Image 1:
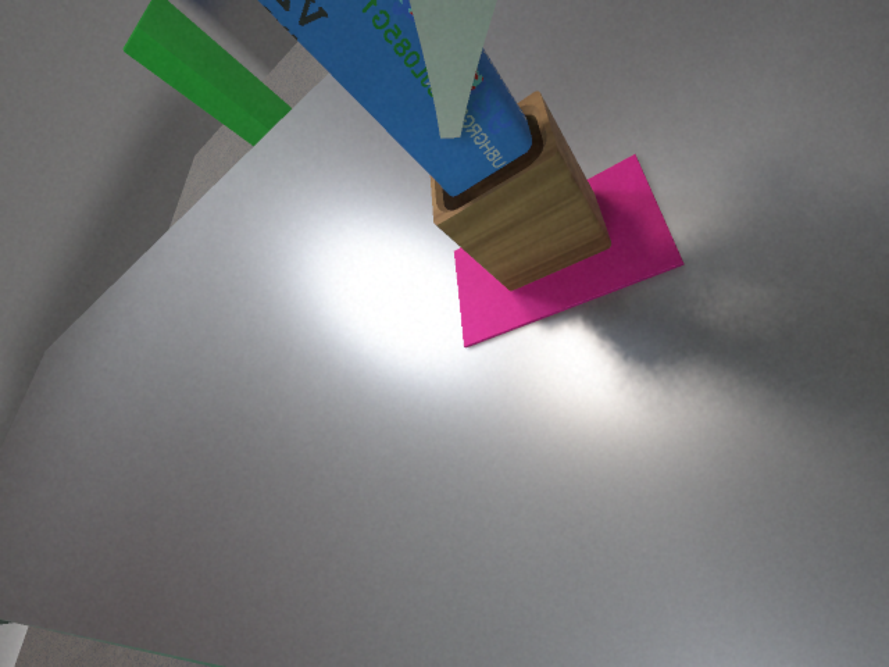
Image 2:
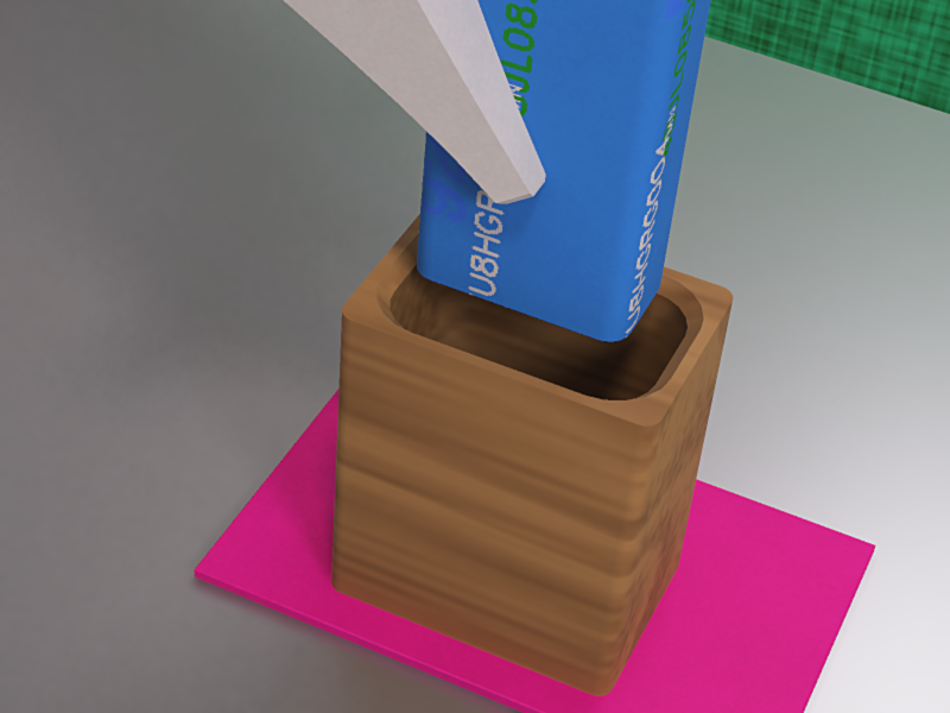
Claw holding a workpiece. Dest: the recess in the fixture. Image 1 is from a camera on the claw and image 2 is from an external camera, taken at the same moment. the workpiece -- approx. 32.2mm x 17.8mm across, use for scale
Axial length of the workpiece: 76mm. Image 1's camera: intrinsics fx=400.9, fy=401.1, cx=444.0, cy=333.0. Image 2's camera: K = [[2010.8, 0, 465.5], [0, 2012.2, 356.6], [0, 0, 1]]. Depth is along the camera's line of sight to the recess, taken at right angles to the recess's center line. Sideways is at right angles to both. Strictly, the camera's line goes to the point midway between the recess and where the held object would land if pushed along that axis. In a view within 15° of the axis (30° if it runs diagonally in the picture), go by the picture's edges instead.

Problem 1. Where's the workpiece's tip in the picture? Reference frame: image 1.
[486, 158]
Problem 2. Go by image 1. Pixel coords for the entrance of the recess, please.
[484, 159]
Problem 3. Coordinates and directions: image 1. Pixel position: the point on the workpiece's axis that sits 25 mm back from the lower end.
[442, 101]
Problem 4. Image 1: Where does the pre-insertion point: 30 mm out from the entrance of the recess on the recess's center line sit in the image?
[431, 91]
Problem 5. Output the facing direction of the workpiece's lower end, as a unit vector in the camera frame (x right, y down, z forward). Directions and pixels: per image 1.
[0.60, 0.35, 0.72]
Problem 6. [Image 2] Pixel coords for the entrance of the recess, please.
[540, 303]
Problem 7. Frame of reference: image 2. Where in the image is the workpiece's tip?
[538, 276]
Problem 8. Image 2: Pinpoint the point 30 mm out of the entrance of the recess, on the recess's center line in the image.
[562, 125]
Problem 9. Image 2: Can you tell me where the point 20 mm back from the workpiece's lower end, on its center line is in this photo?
[552, 160]
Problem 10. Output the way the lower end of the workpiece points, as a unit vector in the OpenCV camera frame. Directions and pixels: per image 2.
[-0.07, 0.75, 0.66]
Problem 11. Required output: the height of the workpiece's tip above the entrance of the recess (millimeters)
2.1
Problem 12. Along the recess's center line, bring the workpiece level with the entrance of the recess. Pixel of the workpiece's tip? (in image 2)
[536, 288]
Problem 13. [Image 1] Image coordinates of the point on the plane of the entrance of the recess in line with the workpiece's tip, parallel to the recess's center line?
[490, 162]
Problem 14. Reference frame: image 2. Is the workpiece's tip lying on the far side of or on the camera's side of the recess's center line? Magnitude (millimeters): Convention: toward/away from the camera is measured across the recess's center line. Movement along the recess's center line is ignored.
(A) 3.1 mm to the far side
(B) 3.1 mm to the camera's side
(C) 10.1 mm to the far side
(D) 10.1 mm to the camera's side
A
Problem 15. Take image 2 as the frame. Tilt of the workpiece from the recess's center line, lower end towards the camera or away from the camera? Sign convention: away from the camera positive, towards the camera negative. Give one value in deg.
0
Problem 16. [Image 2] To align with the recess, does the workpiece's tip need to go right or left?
Right
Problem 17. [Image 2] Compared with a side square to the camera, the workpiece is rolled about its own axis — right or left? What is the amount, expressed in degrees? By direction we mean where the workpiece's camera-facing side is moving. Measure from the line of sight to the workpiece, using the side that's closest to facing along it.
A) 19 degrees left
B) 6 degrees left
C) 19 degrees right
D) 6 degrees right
A
